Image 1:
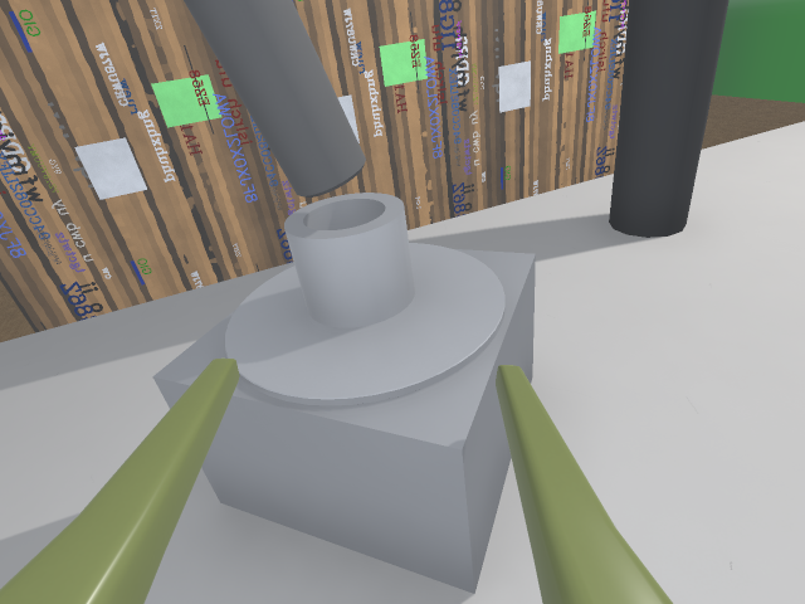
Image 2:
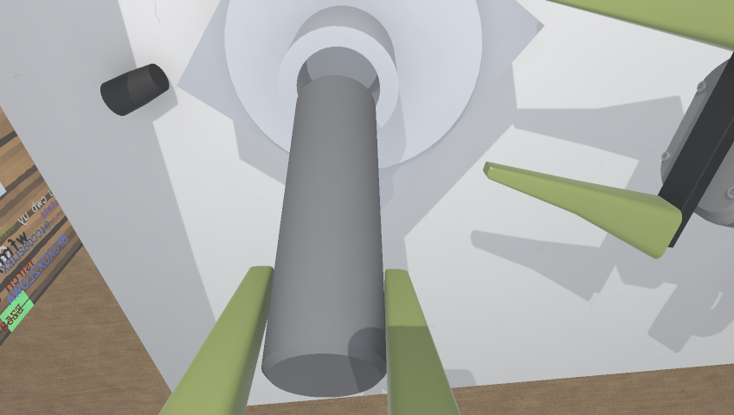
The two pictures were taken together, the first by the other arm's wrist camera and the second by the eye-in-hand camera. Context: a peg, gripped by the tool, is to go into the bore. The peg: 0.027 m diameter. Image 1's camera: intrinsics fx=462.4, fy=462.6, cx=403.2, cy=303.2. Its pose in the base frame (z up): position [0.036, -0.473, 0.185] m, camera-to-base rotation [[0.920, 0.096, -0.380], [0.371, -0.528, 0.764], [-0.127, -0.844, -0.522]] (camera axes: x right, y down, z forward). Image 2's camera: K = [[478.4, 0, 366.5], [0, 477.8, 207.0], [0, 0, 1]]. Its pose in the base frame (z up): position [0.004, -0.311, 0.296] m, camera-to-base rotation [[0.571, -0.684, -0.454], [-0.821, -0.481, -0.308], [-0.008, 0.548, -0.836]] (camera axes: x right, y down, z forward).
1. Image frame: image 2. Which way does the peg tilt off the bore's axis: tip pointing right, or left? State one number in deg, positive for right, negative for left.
-4
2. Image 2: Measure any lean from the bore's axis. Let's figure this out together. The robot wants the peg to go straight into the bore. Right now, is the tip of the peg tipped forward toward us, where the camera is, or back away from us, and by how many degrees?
Forward toward us, 15 degrees.
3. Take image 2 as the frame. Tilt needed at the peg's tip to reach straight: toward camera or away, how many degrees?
Away, 15°
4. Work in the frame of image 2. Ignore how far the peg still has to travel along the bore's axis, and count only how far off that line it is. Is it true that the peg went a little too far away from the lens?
Yes
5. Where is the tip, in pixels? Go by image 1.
(332, 178)
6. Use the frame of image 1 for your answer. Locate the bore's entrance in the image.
(344, 213)
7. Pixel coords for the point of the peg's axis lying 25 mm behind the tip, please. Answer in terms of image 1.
(295, 108)
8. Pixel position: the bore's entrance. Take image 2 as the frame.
(338, 89)
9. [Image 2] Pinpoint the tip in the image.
(336, 106)
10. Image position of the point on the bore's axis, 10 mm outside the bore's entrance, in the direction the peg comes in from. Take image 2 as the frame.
(336, 98)
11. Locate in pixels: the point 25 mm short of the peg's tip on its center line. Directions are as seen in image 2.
(334, 156)
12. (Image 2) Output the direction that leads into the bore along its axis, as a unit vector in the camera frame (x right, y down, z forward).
[0.01, -0.55, 0.84]
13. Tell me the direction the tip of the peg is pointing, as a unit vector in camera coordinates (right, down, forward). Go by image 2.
[-0.02, -0.75, 0.66]
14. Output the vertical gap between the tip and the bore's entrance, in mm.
13.1
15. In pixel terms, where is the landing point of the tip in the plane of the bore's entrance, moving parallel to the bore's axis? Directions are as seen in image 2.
(338, 93)
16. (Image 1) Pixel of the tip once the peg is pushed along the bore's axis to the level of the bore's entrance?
(339, 214)
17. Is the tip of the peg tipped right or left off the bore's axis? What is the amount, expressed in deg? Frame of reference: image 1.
16° right
